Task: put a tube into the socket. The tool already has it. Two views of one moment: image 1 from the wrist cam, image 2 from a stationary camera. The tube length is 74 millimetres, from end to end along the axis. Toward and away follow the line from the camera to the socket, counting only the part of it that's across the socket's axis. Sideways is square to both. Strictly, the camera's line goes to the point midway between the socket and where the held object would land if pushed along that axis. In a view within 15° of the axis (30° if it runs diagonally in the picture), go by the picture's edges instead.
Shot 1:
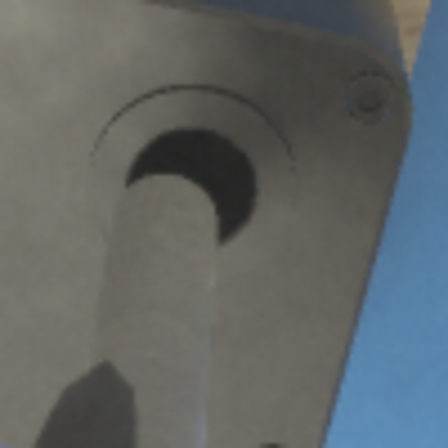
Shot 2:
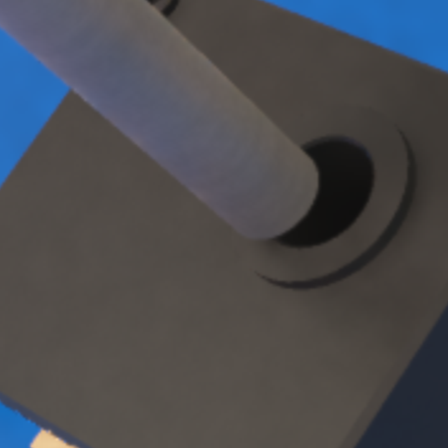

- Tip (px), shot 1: (164, 223)
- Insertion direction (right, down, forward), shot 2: [0.37, 0.43, 0.82]
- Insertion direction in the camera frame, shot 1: [0.00, -0.48, 0.88]
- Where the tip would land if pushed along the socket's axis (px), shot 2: (288, 208)
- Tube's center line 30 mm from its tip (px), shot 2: (107, 42)
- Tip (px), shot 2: (273, 194)
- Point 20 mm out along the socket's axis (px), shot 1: (185, 266)
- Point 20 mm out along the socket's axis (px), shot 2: (216, 95)
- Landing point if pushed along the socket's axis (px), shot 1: (166, 212)
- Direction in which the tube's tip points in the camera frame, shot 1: [0.00, -0.48, 0.88]
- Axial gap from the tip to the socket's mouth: 3 mm
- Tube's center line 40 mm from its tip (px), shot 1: (144, 398)

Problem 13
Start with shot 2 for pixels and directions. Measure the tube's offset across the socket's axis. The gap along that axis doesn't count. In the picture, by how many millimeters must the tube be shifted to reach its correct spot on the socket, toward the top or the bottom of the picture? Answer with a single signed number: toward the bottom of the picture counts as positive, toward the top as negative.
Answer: -4 mm

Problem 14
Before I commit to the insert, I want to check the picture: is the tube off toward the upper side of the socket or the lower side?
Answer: It's off toward the lower side in the picture.
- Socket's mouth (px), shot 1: (192, 190)

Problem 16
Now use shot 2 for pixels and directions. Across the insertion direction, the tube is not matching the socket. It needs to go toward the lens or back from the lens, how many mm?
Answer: Toward the lens, 1 mm.

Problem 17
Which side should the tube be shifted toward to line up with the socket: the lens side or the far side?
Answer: the lens side
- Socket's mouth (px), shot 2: (317, 191)
